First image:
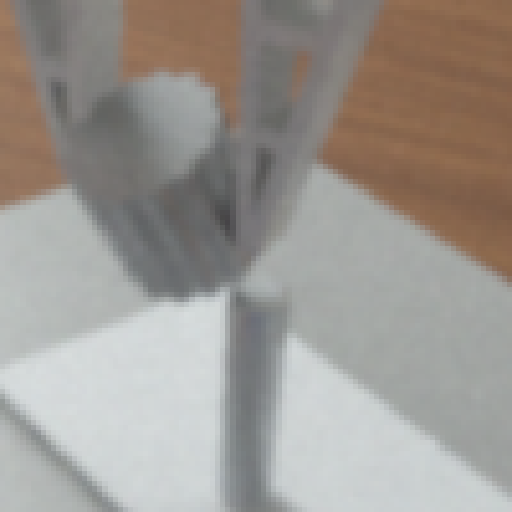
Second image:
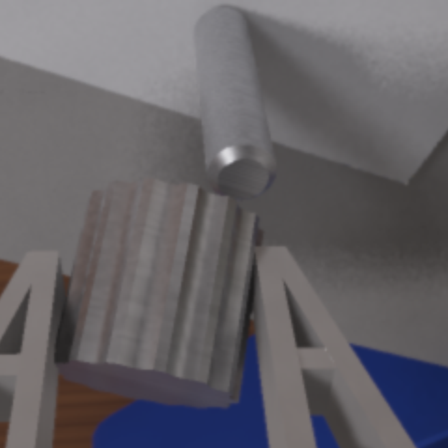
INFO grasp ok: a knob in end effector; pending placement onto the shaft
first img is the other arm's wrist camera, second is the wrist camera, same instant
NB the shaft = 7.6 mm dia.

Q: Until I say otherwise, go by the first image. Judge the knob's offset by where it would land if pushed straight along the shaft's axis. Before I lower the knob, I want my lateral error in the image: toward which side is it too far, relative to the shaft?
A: The left.
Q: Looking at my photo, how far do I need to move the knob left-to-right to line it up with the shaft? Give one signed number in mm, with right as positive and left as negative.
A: +7.4 mm
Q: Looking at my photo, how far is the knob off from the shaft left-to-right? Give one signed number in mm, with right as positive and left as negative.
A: -7.4 mm
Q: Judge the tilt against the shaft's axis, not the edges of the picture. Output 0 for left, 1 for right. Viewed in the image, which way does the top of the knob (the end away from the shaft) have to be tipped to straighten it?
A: 1
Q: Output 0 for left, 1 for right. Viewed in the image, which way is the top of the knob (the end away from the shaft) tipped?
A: 0
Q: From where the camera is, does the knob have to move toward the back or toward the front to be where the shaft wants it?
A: front
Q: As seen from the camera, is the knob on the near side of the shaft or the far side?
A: far
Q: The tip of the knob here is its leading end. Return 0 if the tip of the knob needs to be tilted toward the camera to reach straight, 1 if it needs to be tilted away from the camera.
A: 0
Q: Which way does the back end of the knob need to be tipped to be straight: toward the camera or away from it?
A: The back end needs to be tipped away from the camera.
